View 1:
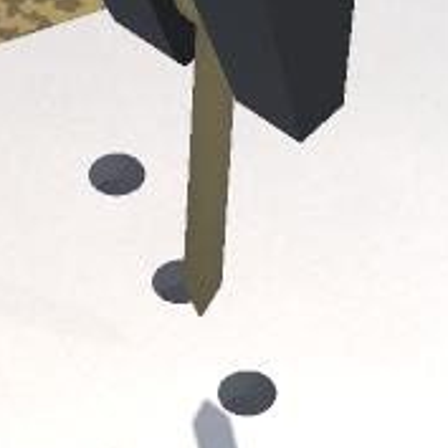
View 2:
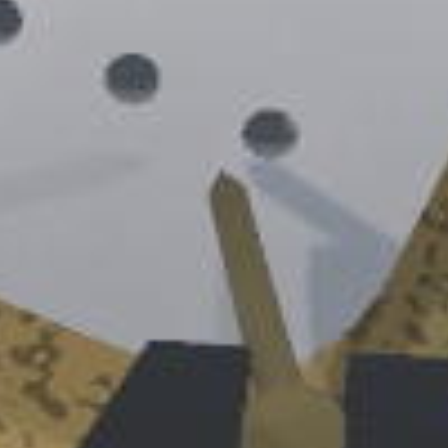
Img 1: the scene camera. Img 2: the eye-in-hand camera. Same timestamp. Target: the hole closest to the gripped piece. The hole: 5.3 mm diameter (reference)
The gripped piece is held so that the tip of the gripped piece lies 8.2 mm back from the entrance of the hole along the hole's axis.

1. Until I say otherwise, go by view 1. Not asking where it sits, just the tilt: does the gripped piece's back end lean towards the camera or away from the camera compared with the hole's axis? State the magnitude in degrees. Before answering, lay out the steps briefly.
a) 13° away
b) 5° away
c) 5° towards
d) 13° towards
If it were straight, the gripped piece would be seen about 40° from end-on
It's seen about 35° from end-on
Its back end leans 40 - 35 = 5° towards the camera, so its tip points away from the camera
Answer: c

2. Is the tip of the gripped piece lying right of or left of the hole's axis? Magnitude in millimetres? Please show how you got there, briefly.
Tip at [200, 313], hole at [247, 393]
Gap along the axis ≈ 8.2 mm
Pushed straight in, it lands at [202, 372]
Its miss has a component of 44.7 px left
Scale that way ≈ 11.22 px/mm
Offset = 44.7 / 11.22 = 4.0 mm
Answer: left, 4.0 mm

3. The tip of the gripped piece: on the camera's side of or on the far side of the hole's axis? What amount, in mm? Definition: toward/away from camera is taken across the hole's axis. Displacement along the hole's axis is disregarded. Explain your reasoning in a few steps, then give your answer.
View 1: tip at [200, 313], hole at [247, 393]
View 2: tip at [222, 173], hole at [269, 134]
Let g be the gap along the axis, d the offset away from view 1's camera, and s the offset to the right in view 1
s ≈ -4.0 mm
In view 1 it looks 7.0 mm out along the axis: 0.63 g + 0.78 d + 0.01 s = 7.0
In view 2 it looks 3.4 mm out along the axis: 0.35 g - 0.74 d - 0.58 s = 3.4
Solving: g = 8.2 mm, d = 2.4 mm
Answer: far side, 2.4 mm

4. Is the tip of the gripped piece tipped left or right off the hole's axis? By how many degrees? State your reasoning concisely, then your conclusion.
Tip at [200, 313]
30 mm back along its center line: [212, 107]
If it were straight, that would be at [194, 80]
The difference has a component of 17.6 px right
At about 12.15 px/mm, that's 17.6 / 12.15 = 1.4 mm
Its back end leans asin(1.4 / 30) = 3° that way, so its tip points left
Answer: left, 3°
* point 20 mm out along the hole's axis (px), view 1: [245, 246]
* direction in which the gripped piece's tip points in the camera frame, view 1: [-0.08, 0.52, 0.85]
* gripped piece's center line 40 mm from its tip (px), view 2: [279, 391]
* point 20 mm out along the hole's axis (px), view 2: [276, 213]
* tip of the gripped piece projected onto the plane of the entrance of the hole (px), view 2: [222, 142]
